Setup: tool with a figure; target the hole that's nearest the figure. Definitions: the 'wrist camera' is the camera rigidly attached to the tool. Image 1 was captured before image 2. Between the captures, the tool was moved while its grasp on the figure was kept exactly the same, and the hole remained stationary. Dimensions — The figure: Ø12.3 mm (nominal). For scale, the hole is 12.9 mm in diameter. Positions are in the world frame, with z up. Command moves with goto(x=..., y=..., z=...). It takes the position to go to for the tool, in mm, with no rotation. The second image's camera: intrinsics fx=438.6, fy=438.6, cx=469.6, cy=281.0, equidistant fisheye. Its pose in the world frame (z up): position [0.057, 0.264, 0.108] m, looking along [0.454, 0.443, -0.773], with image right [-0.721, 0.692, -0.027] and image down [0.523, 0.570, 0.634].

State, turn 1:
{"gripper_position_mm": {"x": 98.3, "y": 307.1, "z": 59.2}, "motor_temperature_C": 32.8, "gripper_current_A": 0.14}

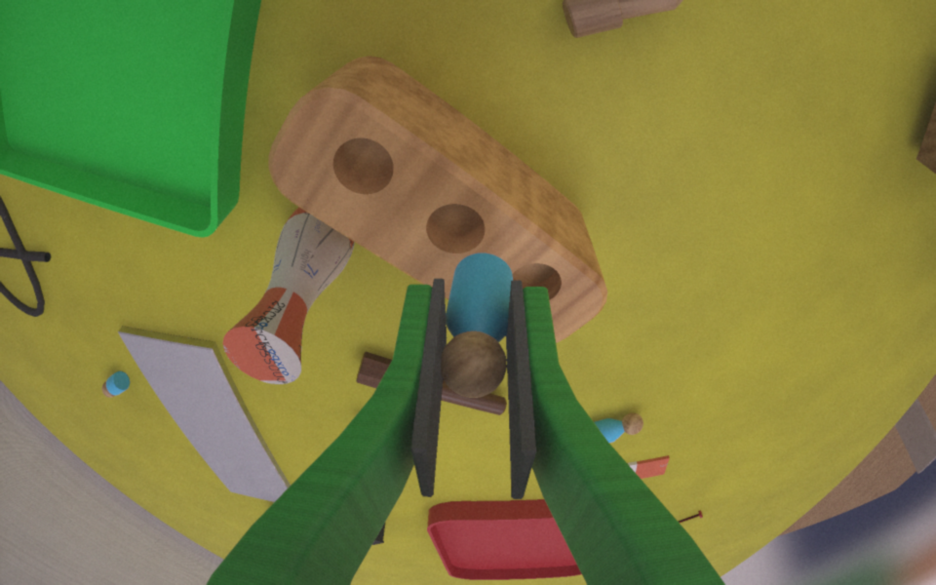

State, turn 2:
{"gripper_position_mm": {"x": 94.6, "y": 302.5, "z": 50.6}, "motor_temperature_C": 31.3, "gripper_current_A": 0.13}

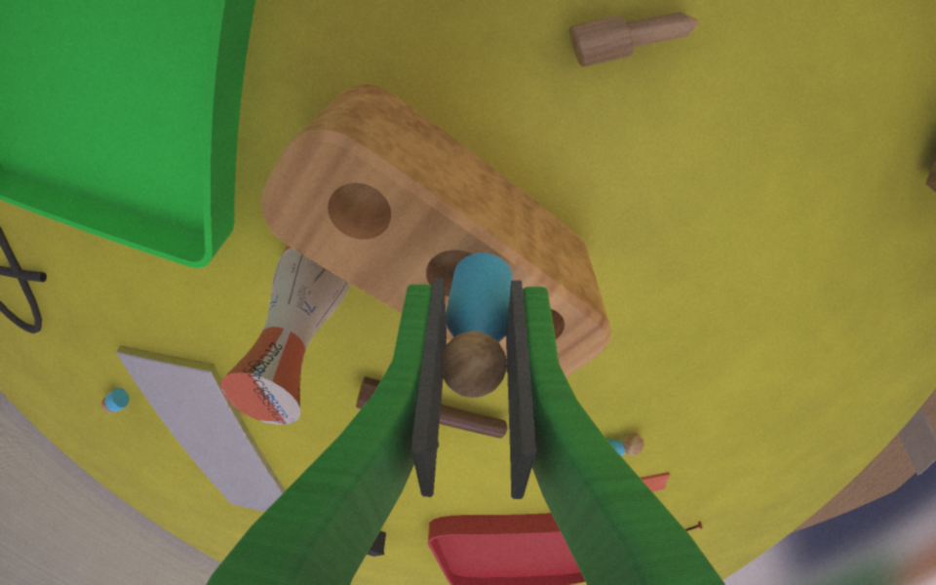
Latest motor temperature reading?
31.3 C
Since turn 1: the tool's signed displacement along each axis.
{"x": -3.7, "y": -4.6, "z": -8.6}
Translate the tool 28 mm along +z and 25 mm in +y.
goto(x=94.6, y=327.5, z=78.6)
